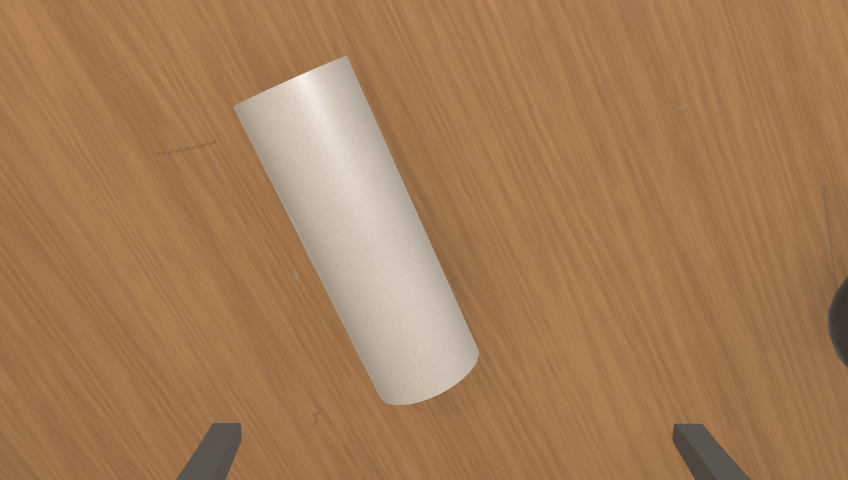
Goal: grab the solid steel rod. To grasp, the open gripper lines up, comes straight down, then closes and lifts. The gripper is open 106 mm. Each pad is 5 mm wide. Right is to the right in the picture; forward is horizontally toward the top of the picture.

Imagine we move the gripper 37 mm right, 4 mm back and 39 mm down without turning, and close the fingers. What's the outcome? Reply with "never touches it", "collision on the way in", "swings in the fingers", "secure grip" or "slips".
collision on the way in

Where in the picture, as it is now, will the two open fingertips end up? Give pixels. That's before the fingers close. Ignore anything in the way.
(397, 368) and (745, 369)
